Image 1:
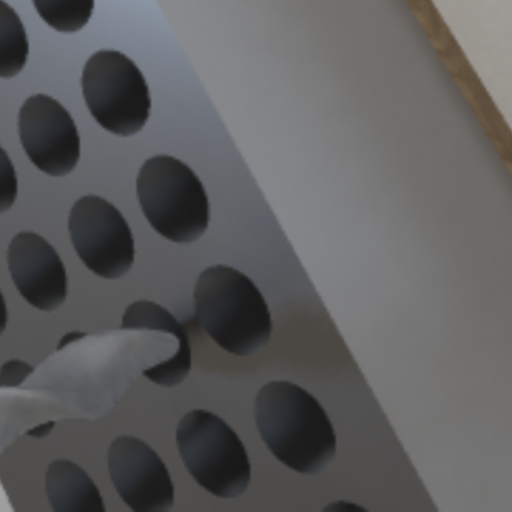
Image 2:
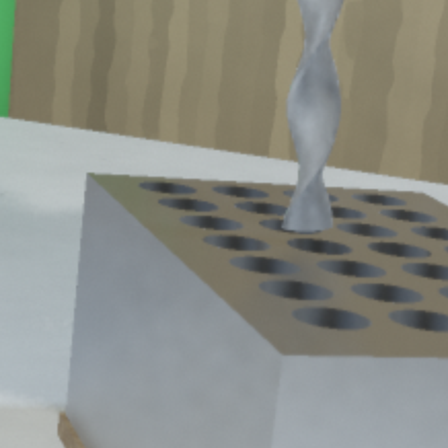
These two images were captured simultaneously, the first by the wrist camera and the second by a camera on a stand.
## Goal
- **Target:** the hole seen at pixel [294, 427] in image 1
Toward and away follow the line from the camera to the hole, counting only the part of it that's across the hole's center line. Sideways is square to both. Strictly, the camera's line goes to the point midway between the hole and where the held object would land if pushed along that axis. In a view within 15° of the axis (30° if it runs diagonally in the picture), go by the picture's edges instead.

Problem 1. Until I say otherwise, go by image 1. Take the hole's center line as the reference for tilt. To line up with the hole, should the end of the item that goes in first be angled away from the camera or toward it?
toward
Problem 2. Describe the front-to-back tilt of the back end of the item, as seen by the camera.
Leaning toward the camera
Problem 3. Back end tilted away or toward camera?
toward
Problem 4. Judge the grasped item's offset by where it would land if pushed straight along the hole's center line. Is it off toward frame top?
Yes
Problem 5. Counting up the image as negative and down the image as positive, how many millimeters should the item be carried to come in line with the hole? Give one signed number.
+16.1 mm
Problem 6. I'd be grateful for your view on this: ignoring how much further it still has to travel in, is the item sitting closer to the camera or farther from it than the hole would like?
farther
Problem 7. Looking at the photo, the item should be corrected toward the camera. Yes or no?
Yes
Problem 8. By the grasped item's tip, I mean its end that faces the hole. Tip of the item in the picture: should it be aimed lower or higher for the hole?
higher
